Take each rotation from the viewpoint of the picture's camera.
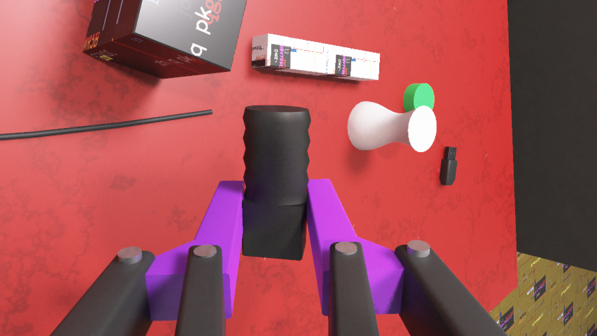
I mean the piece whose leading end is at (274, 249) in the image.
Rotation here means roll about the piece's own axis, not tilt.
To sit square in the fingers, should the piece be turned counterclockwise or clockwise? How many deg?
10° counterclockwise
